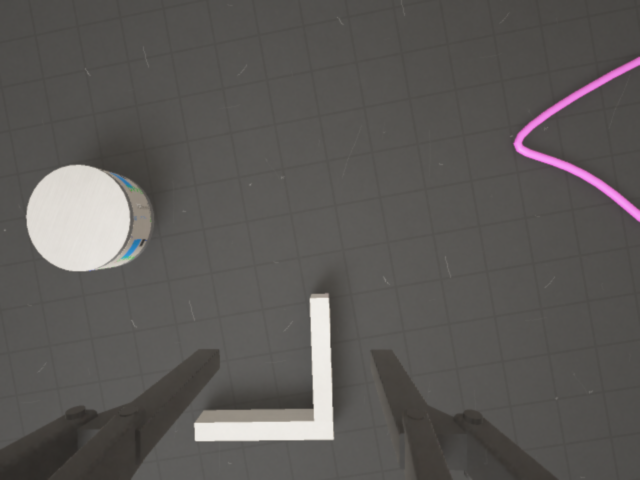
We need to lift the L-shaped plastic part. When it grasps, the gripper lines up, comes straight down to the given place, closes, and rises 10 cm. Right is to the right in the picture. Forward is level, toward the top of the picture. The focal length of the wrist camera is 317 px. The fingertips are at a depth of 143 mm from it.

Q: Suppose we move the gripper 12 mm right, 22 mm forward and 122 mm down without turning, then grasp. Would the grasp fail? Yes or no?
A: Yes

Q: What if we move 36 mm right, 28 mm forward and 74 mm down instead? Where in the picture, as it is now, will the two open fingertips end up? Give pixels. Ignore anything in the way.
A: (309, 277) and (409, 276)

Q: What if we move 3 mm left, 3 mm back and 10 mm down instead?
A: (222, 357) and (362, 358)
